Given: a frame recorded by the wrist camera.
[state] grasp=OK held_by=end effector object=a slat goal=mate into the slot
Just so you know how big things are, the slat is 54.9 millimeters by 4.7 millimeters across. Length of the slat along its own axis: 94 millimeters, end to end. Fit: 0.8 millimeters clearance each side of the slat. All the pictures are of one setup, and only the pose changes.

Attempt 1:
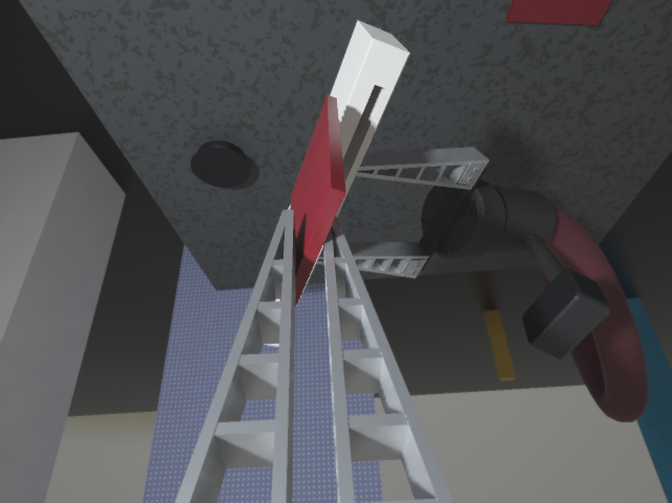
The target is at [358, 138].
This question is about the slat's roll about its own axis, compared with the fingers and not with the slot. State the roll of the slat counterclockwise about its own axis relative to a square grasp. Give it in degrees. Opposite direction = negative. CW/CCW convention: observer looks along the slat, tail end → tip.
-21

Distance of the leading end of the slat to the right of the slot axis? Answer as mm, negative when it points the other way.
-23.6

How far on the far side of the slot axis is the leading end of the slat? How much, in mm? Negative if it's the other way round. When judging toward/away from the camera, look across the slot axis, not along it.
-7.8
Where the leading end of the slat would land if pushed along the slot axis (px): [310, 139]

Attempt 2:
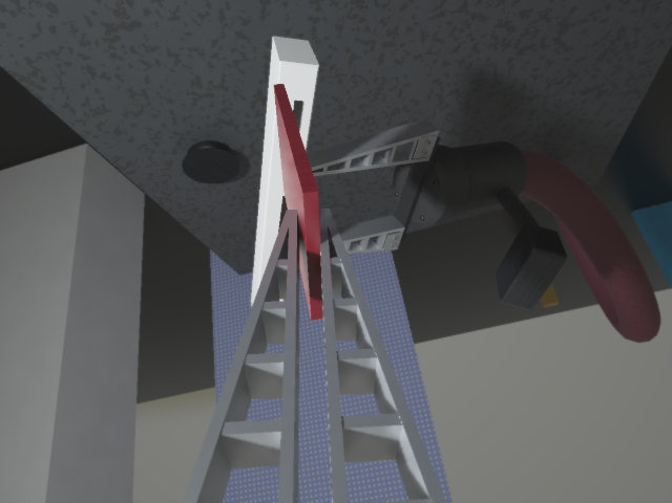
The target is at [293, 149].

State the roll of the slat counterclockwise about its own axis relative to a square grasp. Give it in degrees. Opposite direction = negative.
0

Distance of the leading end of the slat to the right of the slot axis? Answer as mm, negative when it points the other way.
-4.2

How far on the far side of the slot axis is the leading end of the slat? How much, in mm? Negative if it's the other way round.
-20.4
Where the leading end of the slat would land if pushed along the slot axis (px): [278, 117]

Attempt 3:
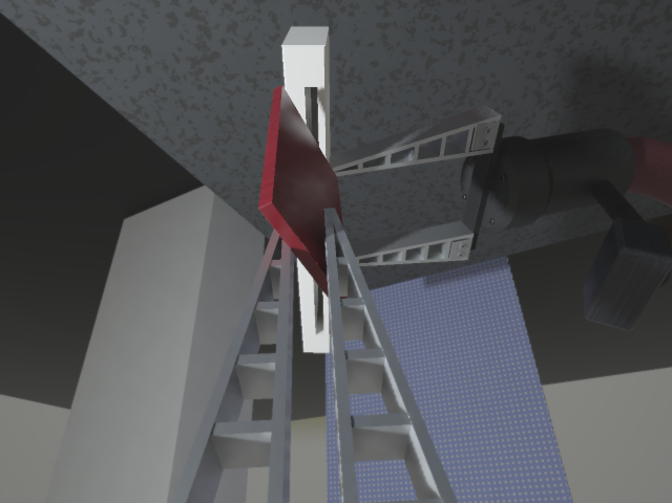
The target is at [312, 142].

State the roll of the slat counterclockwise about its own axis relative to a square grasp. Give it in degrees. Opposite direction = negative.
27

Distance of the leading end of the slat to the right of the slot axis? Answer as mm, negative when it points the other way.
-3.0

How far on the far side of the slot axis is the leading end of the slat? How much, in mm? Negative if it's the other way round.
-7.7
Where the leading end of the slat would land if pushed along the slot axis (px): [309, 127]

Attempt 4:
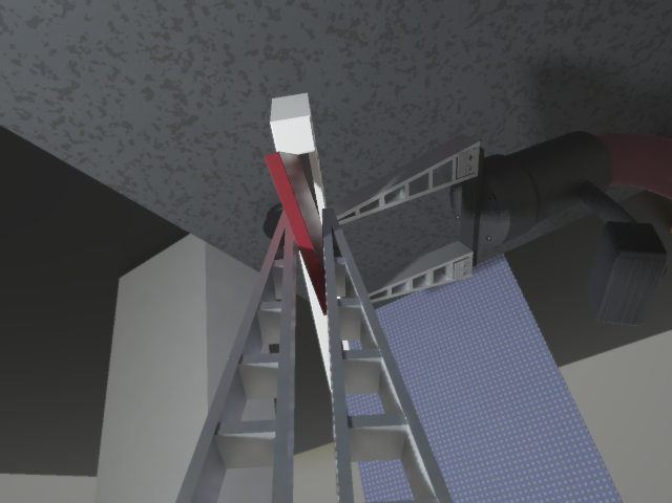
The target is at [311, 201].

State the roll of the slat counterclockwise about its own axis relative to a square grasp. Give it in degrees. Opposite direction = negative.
17

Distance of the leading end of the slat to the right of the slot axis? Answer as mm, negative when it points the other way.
-0.5

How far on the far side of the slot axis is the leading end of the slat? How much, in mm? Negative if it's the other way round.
-3.4
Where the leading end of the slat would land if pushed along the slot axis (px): [310, 196]

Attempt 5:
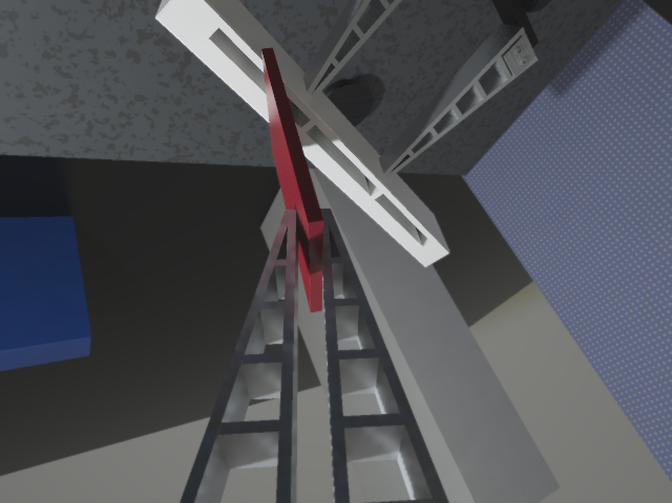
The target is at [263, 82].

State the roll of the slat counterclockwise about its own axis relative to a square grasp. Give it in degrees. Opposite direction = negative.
-1

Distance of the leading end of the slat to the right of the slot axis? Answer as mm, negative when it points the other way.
3.2

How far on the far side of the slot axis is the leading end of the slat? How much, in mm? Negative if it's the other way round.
9.0
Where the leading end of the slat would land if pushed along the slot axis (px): [272, 101]

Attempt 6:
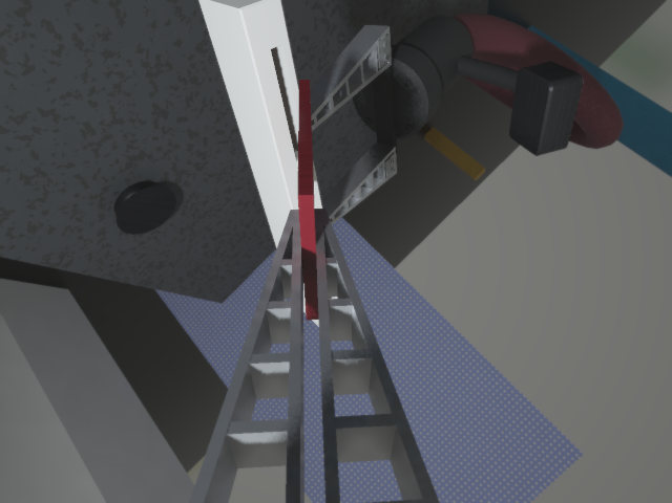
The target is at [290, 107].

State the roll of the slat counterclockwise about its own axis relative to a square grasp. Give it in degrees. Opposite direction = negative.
0

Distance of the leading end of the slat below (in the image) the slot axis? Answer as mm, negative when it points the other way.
8.2

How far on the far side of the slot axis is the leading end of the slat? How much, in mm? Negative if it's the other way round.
9.9
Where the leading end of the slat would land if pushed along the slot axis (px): [297, 131]

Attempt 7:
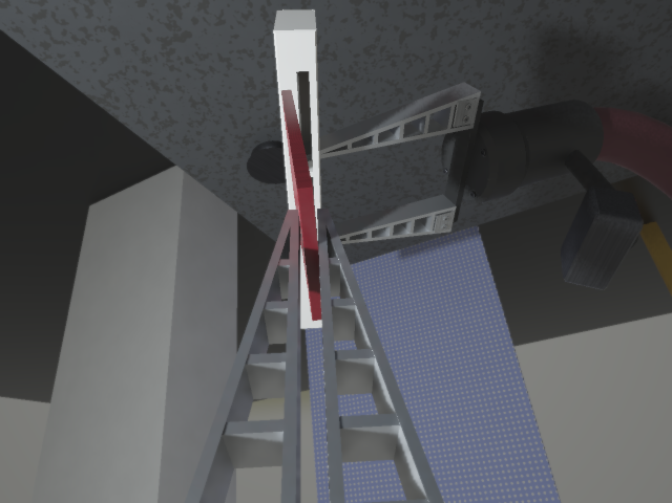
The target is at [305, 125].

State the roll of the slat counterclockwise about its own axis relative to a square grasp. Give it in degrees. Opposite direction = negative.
2

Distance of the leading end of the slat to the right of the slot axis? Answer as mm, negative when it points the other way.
-6.4
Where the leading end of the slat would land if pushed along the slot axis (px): [293, 125]

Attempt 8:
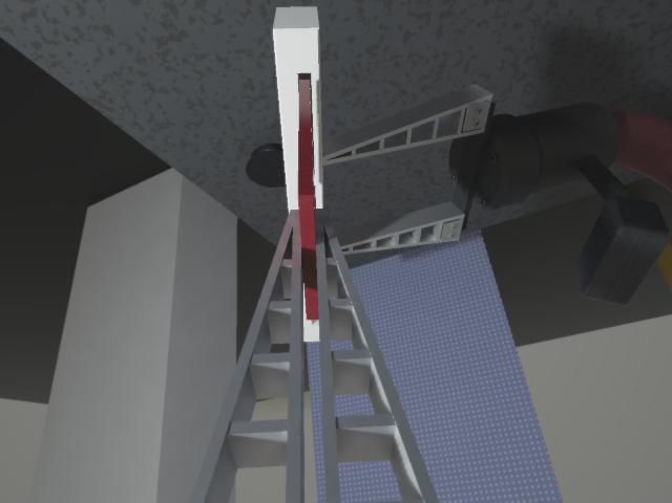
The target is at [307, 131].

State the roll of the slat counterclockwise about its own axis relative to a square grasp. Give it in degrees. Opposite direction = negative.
0

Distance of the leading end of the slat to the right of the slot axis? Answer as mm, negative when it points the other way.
0.0

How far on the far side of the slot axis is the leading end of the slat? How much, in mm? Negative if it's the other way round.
0.0
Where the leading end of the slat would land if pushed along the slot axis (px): [307, 131]
